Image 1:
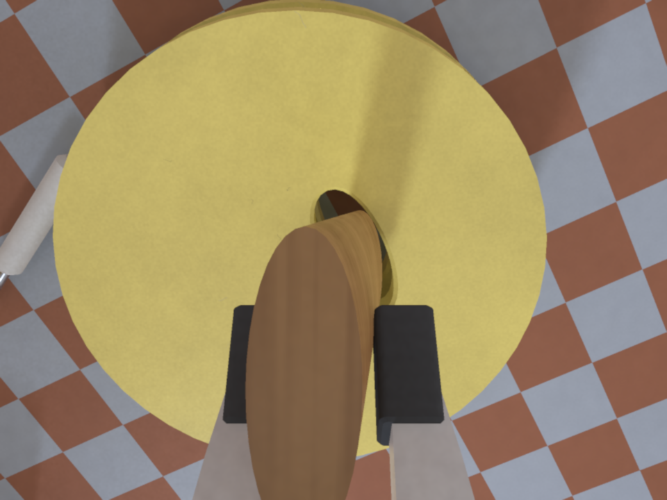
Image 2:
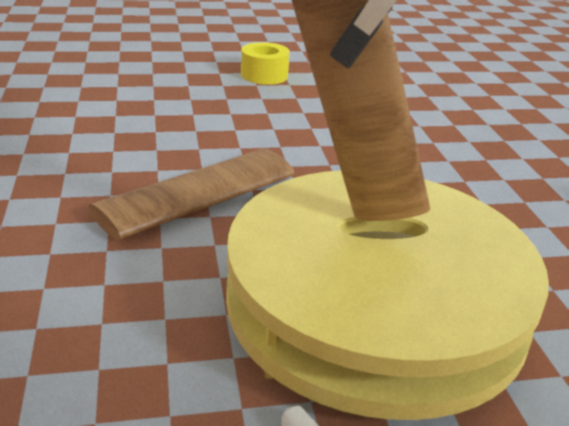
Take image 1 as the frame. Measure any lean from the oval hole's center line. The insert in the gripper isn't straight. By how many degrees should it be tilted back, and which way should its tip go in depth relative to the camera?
20°, tip toward the camera
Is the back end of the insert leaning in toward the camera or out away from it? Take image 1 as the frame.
toward
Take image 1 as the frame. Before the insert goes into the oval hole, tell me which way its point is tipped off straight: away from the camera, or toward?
Away
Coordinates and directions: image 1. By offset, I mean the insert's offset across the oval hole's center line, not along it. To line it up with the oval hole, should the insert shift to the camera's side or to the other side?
the camera's side
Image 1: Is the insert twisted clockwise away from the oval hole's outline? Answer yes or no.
Yes
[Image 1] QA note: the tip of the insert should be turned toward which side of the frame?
Left
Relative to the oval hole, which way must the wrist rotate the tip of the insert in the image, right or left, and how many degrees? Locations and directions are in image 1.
Left, 3 degrees
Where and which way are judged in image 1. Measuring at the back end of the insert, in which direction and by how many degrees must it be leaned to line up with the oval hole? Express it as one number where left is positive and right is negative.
-3°
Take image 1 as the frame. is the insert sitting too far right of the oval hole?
yes
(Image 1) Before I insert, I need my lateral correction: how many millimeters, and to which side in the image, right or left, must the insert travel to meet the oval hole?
1 mm, left
